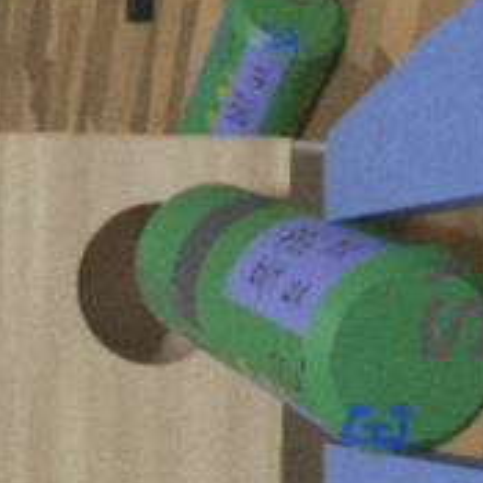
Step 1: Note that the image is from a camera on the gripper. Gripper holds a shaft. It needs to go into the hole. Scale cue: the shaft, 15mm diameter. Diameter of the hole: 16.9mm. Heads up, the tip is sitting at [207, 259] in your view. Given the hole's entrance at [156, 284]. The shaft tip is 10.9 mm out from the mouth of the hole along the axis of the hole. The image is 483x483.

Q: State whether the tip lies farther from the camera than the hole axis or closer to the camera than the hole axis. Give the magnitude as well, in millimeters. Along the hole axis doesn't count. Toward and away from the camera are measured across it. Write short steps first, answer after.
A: Tip at [207, 259], hole at [156, 284]
Gap along the axis ≈ 10.9 mm
Pushed straight in, it lands at [173, 254]
Its miss has a component of 11.6 px farther from the camera
Scale that way ≈ 9.4 px/mm
Offset = 11.6 / 9.4 = 1.2 mm
Answer: 1.2 mm farther
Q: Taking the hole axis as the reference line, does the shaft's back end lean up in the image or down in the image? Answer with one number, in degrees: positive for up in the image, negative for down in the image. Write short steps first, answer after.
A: Tip at [207, 259]
30 mm back along its center line: [329, 316]
If it were straight, that would be at [331, 276]
The difference has a component of 40.0 px down in the image
At about 12.94 px/mm, that's 40.0 / 12.94 = 3.1 mm
Its back end leans asin(3.1 / 30) = 6° that way, so its tip points up in the image
Answer: -6
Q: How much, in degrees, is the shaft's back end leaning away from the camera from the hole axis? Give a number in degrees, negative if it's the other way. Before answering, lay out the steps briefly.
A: Tip at [207, 259]
30 mm back along its center line: [329, 316]
If it were straight, that would be at [331, 276]
The difference has a component of 6.6 px farther from the camera
At about 12.23 px/mm, that's 6.6 / 12.23 = 0.5 mm
Its back end leans asin(0.5 / 30) = 1° that way, so its tip points closer to the camera
Answer: 1
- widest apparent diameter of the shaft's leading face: 128 px
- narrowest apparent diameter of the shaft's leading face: 120 px
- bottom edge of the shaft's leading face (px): [194, 321]
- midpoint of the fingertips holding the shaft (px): [347, 332]
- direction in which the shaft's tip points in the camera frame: [-0.15, -0.19, 0.97]
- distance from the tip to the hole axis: 3.5 mm
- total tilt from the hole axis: 6 degrees
